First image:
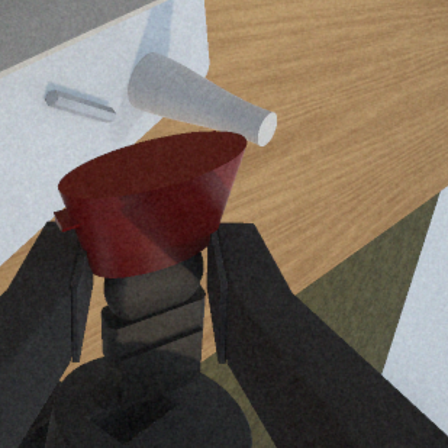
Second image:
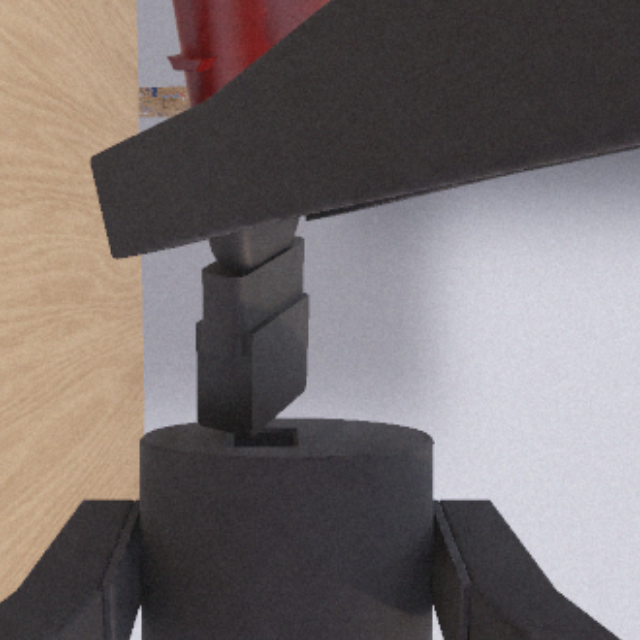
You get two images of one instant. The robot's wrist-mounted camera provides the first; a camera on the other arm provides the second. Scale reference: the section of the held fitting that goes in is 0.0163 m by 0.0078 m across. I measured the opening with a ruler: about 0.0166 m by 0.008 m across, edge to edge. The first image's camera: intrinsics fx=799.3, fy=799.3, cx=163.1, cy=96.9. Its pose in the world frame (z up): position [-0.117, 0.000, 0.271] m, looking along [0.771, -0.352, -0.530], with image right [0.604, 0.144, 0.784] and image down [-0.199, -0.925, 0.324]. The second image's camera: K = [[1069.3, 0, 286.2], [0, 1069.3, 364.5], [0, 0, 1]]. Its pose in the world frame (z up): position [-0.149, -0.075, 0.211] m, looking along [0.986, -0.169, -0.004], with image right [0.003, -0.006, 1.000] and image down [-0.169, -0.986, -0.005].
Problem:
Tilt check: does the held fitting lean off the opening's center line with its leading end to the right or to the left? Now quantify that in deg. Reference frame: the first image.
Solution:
8 degrees right
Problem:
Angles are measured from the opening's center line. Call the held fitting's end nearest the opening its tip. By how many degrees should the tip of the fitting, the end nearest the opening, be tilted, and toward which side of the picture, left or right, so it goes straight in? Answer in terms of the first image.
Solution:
8° to the left
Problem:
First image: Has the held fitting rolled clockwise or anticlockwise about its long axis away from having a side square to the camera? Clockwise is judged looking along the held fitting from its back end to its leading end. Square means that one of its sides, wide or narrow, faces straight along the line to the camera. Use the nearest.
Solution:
Anticlockwise
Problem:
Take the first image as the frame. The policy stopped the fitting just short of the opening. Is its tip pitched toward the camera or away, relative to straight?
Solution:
Its tip is pitched away from the camera.
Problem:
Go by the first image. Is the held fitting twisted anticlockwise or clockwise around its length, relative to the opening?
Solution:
Clockwise
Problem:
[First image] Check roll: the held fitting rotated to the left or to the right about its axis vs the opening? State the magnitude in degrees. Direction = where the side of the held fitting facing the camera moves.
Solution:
25 degrees left
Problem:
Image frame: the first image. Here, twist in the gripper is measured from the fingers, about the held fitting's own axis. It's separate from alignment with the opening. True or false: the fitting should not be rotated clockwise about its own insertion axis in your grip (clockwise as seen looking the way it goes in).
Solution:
False
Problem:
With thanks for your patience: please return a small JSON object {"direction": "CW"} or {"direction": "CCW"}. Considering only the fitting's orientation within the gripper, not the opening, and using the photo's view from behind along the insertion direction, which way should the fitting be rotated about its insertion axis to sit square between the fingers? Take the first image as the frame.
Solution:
{"direction": "CW"}
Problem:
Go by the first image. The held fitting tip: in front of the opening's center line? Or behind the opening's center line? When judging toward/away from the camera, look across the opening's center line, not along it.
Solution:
Behind
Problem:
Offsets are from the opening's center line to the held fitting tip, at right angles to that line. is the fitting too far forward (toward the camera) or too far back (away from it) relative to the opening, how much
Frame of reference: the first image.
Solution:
too far back, 5.9 mm
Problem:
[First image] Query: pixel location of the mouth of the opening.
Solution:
(134, 409)
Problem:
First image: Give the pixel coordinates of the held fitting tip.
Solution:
(152, 380)
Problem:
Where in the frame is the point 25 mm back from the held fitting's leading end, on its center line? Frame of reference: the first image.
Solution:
(154, 287)
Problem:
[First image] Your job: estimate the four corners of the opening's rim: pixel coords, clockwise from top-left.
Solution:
(89, 417), (145, 381), (177, 402), (123, 442)
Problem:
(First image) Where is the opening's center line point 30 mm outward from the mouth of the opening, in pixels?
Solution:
(168, 267)
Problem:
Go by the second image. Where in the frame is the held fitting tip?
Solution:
(253, 408)
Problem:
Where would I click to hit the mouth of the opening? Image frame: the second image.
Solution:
(261, 436)
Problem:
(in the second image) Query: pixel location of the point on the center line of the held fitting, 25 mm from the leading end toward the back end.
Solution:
(256, 224)
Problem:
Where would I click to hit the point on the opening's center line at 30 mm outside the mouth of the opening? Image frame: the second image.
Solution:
(261, 197)
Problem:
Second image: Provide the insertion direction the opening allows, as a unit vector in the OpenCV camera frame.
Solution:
[0.00, 1.00, 0.07]
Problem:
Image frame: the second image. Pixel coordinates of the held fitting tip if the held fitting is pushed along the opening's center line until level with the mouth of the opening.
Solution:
(253, 430)
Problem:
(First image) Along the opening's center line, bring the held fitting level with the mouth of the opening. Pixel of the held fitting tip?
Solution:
(149, 393)
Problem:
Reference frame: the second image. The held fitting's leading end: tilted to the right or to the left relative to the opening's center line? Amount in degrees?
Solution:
1 degree left
